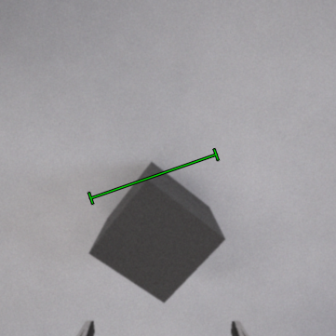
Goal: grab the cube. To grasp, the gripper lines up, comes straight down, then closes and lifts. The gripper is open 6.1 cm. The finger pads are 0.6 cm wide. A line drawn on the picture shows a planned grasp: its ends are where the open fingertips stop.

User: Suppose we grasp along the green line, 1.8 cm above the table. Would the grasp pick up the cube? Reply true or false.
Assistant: false
